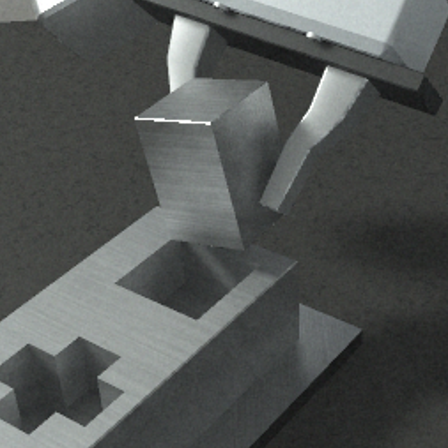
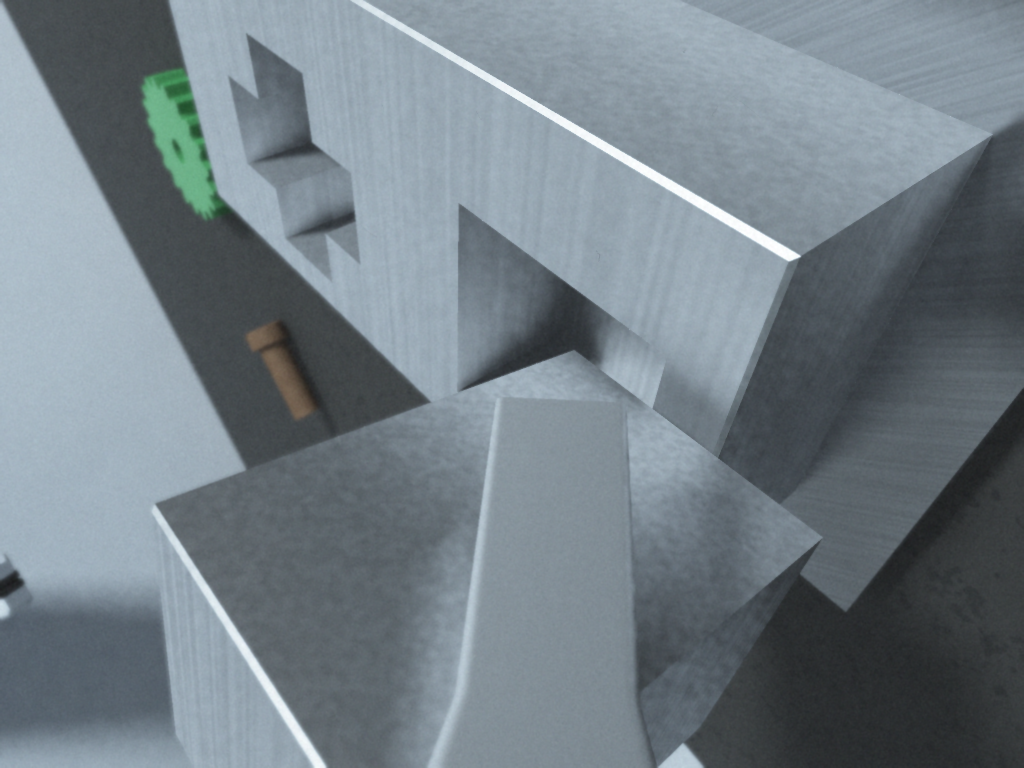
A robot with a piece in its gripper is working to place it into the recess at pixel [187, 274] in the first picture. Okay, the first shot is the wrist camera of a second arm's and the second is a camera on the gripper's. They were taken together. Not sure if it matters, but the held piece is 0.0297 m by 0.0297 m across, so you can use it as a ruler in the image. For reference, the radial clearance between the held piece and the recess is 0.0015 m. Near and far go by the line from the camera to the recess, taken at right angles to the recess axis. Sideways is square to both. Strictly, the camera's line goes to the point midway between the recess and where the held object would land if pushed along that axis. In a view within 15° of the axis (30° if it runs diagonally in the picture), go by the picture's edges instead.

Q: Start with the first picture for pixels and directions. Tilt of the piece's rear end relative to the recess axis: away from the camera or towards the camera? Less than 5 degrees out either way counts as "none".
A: Away
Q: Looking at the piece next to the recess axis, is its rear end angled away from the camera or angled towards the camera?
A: Away
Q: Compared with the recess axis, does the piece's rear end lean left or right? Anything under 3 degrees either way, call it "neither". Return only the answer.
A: Left
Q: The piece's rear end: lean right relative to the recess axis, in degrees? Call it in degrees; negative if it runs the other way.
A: -10
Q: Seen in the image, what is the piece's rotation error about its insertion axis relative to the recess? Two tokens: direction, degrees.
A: anticlockwise 2
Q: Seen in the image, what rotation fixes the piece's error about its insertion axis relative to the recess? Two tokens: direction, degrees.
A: clockwise 2
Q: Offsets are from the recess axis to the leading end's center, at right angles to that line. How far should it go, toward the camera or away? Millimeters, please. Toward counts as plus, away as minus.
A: +17 mm
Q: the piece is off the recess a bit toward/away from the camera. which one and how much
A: away, 17 mm
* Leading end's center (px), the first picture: [233, 222]
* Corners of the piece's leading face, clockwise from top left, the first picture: [171, 240], [223, 196], [295, 204], [244, 251]
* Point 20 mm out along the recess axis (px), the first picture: [182, 222]
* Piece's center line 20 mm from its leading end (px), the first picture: [218, 167]
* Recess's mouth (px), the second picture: [539, 377]
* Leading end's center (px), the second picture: [640, 538]
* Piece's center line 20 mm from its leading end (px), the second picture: [498, 630]
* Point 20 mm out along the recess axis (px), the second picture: [406, 457]
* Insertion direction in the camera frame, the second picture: [0.76, -0.44, 0.48]
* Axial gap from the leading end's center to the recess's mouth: 7 mm
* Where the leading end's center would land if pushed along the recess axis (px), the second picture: [681, 505]
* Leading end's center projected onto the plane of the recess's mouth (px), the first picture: [234, 239]
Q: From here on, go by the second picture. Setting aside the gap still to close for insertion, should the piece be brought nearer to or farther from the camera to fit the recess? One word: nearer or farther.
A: farther
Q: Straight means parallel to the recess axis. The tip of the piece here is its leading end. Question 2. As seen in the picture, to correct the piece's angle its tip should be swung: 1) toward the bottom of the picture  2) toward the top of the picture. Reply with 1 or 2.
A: 2
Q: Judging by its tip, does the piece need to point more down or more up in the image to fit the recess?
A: up
